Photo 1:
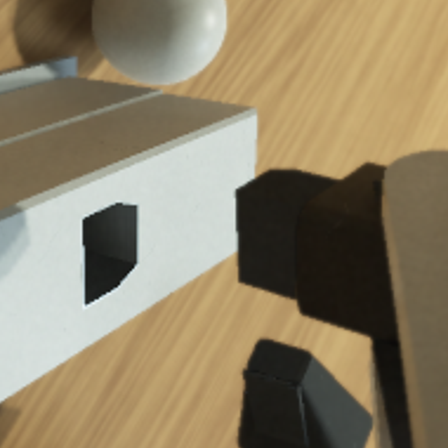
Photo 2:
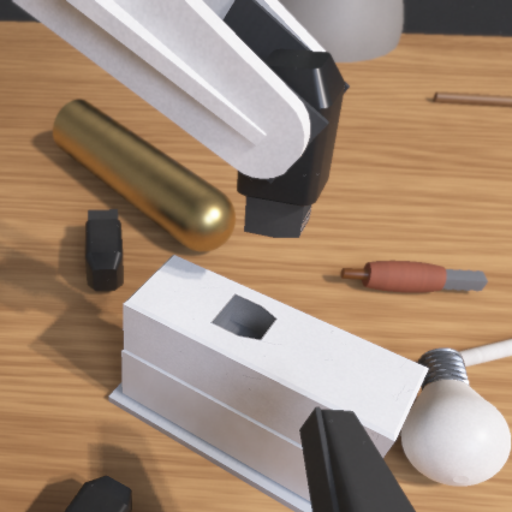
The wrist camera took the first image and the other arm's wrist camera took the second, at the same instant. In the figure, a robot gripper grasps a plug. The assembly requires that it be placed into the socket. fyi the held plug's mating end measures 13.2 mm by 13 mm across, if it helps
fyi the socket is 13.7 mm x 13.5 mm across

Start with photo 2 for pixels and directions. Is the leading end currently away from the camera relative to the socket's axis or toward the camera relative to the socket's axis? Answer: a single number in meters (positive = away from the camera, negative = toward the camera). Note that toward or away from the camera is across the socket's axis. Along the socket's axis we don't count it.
0.0101
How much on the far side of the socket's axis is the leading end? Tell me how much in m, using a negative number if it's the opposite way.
0.0101
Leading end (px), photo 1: (264, 217)
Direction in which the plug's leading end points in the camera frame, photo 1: [-0.82, -0.23, 0.53]
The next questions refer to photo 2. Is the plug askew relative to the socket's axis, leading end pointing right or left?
Right
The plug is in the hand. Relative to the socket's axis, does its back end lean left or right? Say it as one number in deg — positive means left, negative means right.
7
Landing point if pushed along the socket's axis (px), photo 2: (259, 295)
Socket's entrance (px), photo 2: (245, 318)
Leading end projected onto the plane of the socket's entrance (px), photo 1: (107, 183)
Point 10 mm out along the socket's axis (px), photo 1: (169, 263)
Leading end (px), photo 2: (278, 223)
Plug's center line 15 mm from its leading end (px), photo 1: (366, 245)
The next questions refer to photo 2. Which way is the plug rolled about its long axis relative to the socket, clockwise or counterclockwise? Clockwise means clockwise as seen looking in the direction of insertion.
Counterclockwise
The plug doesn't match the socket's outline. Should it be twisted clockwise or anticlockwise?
clockwise
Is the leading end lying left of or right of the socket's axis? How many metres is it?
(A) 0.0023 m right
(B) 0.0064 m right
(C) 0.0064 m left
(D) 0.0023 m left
A
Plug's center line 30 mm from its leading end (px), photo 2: (291, 100)
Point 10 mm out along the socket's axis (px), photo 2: (252, 291)
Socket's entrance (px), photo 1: (111, 248)
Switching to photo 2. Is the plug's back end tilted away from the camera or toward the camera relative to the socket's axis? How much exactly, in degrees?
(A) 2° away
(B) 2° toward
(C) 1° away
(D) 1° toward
A
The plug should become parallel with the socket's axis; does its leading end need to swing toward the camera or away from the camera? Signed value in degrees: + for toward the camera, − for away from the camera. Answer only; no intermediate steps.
-2
